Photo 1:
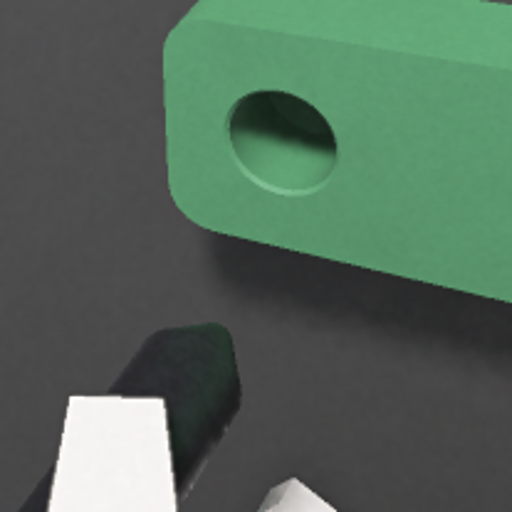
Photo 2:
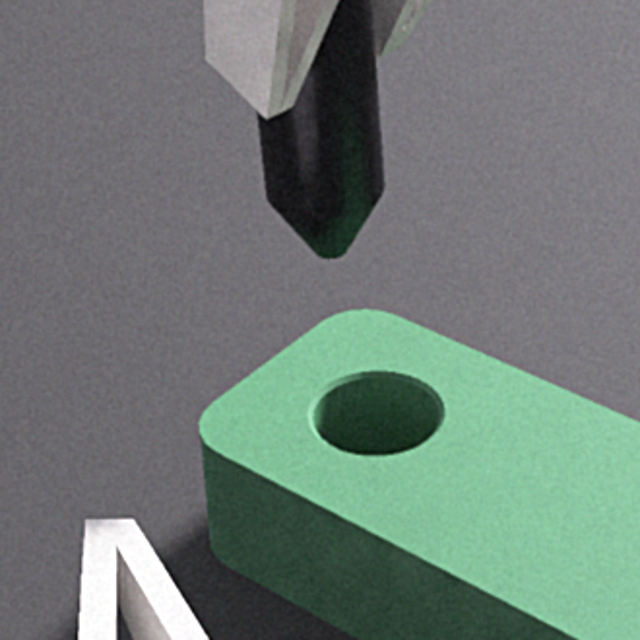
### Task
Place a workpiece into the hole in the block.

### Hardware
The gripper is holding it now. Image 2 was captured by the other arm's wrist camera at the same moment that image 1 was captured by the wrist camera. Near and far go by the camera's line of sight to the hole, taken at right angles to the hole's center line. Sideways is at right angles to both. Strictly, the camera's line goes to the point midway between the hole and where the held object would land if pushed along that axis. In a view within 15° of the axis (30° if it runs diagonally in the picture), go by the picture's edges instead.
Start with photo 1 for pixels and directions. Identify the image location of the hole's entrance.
(280,143)
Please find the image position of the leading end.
(218,335)
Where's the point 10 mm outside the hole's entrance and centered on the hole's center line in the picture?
(253,186)
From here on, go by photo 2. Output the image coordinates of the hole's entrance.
(376,412)
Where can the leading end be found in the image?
(331,250)
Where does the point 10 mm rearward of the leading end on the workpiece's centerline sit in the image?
(323,163)
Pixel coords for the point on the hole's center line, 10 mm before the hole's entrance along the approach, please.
(373,339)
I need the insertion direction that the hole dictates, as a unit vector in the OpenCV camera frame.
[0.05, 0.83, 0.55]
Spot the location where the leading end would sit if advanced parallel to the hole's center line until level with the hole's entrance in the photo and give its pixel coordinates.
(340,456)
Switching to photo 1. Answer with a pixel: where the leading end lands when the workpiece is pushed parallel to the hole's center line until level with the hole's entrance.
(293,202)
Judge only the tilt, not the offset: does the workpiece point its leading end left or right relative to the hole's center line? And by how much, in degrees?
3.1° right
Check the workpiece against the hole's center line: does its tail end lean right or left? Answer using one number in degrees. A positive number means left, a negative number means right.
3.1
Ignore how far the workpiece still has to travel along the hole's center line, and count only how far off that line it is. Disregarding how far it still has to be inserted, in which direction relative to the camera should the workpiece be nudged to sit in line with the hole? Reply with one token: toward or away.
toward
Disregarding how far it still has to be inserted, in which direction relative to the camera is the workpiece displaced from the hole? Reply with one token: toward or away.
away
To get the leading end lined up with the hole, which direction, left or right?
Left
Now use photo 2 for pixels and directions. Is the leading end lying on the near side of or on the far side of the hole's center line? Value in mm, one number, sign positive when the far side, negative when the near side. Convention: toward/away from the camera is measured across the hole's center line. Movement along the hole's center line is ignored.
-7
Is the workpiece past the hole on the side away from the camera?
No
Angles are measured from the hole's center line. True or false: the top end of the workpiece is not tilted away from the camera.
False
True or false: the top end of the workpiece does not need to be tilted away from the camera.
True
